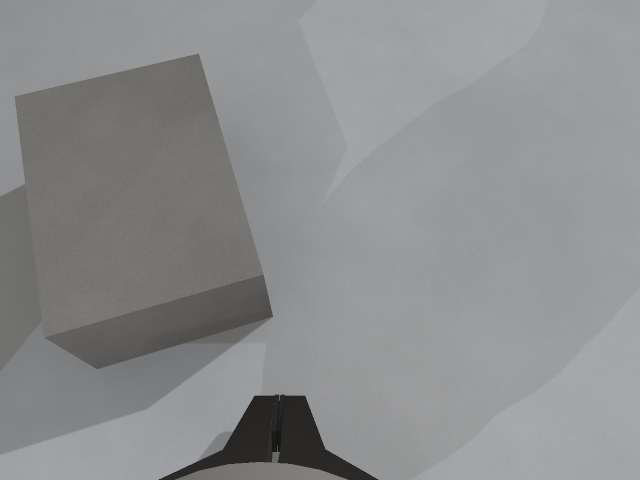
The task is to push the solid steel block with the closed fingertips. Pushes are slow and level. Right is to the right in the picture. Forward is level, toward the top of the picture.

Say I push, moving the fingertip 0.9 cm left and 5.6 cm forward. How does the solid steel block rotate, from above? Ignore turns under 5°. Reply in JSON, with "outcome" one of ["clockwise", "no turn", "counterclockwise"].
{"outcome": "counterclockwise"}

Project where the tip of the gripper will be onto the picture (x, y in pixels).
(257, 233)
